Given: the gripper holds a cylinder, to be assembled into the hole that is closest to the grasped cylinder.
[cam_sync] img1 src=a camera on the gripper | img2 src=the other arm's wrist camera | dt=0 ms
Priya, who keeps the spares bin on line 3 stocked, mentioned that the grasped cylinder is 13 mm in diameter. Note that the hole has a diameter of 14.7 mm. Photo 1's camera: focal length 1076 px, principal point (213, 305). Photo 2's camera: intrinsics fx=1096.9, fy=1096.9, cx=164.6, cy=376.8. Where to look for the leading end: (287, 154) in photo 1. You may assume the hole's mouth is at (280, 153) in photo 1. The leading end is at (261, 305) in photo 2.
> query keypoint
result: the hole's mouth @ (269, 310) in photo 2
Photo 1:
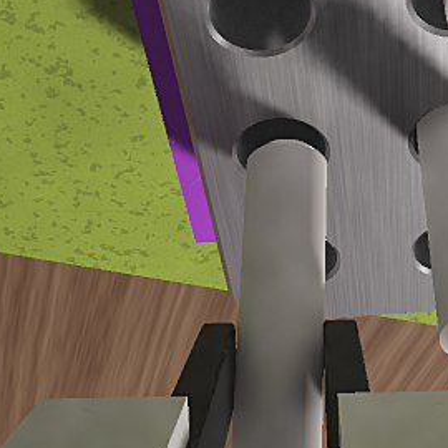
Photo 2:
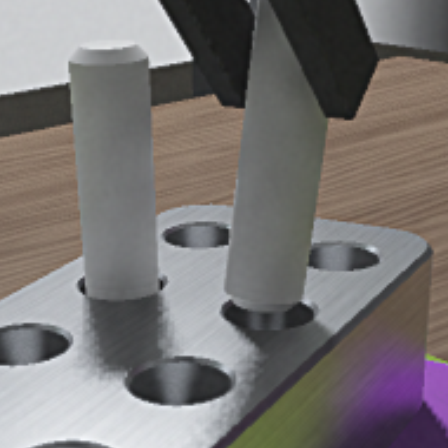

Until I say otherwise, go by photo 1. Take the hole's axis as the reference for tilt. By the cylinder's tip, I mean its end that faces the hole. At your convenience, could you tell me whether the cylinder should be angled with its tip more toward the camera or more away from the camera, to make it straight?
Away
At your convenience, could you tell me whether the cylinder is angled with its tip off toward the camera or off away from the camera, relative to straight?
Toward
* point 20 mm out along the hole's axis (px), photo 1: (281, 248)
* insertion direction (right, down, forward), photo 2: [0.04, 0.90, 0.44]
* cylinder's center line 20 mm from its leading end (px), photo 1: (283, 262)
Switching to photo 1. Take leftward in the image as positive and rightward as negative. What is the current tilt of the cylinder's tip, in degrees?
-2°
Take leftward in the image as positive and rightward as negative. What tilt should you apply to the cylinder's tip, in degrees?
2°
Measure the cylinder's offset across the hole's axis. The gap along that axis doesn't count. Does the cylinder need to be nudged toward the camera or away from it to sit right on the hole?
Away from it
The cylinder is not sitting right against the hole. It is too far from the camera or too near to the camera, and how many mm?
Too near to the camera, by 0.7 mm.
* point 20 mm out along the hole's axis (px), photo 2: (269, 190)
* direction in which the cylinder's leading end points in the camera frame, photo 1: [0.06, -0.90, 0.44]
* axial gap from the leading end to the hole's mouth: 1.0 mm
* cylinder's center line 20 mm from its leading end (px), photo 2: (277, 182)
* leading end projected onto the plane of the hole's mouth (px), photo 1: (287, 150)
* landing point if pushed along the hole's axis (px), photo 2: (261, 310)
